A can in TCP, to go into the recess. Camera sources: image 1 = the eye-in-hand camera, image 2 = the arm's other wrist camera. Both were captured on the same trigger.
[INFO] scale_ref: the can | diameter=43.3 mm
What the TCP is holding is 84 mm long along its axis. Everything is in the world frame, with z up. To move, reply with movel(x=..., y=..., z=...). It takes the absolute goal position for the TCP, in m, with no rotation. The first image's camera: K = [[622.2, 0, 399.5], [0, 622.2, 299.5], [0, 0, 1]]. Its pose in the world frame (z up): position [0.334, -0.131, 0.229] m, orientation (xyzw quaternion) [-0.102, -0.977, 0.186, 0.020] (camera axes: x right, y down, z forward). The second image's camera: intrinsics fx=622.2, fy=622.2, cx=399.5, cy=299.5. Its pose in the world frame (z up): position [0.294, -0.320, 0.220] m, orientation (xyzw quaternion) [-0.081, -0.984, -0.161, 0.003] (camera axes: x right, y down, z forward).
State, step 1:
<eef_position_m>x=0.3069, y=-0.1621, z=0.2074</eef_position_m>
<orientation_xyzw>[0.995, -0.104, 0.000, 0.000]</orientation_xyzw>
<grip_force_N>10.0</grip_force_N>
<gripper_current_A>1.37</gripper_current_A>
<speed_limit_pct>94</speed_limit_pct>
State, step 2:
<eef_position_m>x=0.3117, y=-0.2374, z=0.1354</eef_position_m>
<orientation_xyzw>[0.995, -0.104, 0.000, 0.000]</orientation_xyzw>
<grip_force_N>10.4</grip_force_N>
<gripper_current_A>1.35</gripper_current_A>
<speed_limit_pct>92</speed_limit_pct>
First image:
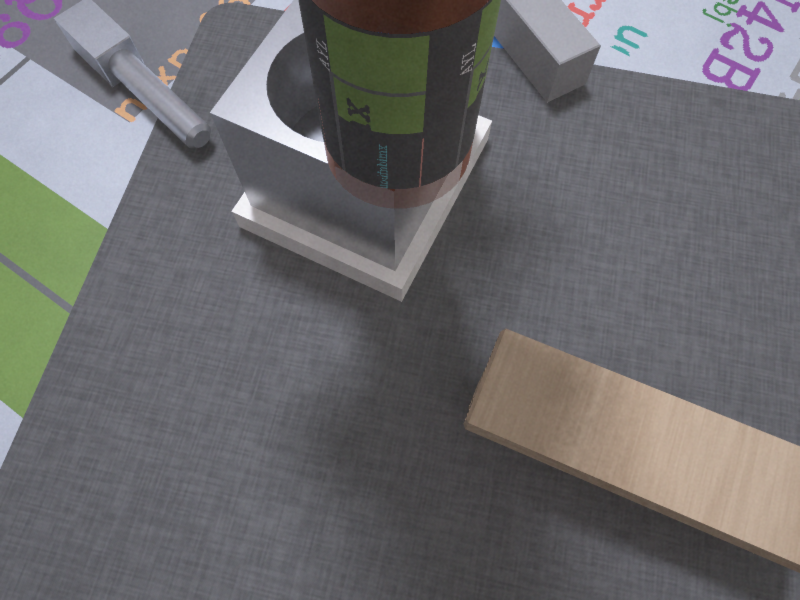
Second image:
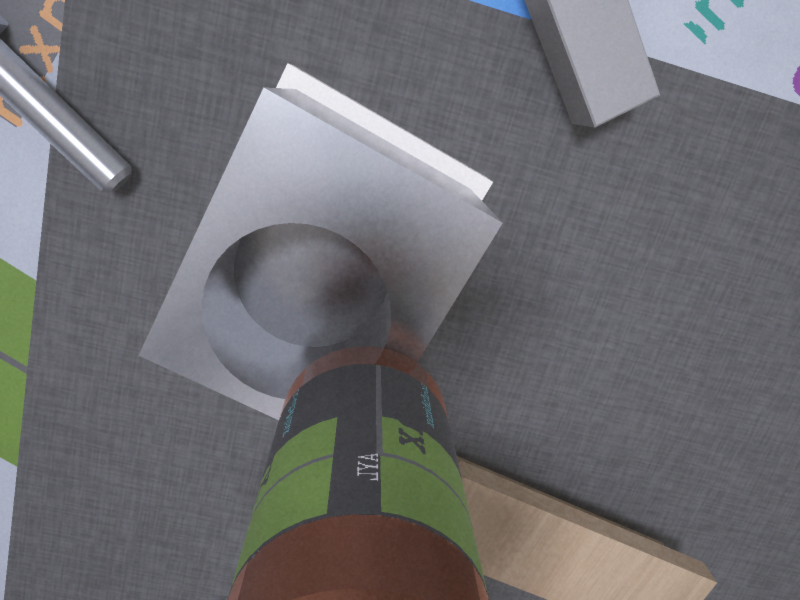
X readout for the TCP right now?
0.3117
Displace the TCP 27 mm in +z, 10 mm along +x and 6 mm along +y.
movel(x=0.3217, y=-0.2314, z=0.1624)
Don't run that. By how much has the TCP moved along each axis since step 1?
x=0.0048, y=-0.0753, z=-0.0720
